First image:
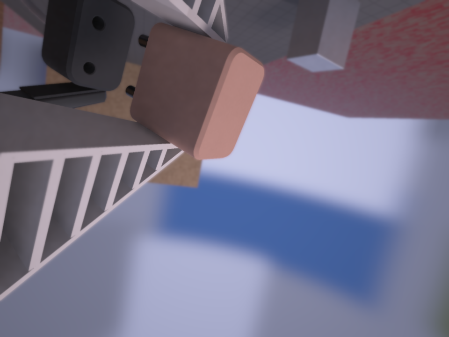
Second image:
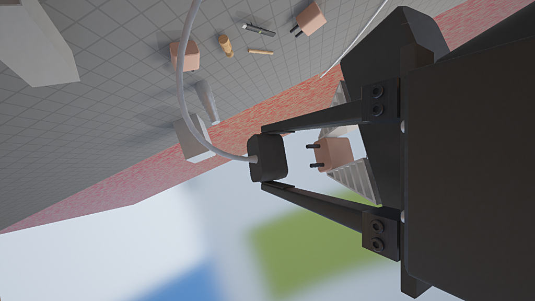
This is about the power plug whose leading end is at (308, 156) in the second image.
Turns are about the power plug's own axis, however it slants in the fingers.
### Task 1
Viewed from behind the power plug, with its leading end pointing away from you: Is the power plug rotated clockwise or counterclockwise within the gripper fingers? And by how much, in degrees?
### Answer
counterclockwise, 2 deg

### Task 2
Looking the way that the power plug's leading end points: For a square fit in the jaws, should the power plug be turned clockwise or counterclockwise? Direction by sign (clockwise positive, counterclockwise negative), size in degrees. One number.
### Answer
2

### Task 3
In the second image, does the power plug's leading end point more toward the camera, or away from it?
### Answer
toward

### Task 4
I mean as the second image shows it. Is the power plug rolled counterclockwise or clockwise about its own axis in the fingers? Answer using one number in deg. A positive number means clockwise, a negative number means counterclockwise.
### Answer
2

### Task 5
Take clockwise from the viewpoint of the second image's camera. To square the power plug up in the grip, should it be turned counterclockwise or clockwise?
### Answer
counterclockwise
